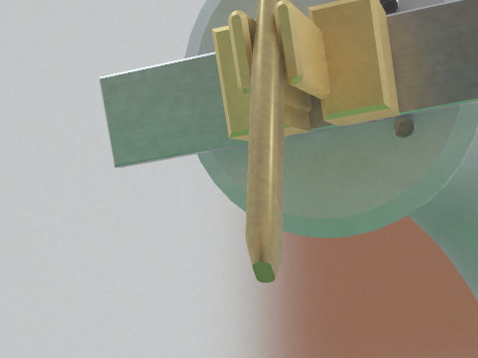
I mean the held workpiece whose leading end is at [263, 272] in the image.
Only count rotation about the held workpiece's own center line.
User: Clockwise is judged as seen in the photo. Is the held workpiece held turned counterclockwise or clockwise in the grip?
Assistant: Clockwise
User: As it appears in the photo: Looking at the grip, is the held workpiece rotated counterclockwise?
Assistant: No
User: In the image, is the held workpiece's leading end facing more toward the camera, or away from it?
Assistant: Toward
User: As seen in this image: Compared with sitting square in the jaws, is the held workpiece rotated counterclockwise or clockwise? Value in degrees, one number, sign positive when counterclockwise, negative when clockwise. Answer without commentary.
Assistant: -6.5
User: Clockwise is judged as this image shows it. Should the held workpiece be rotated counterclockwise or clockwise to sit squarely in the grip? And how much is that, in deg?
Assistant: Counterclockwise, 6.5°
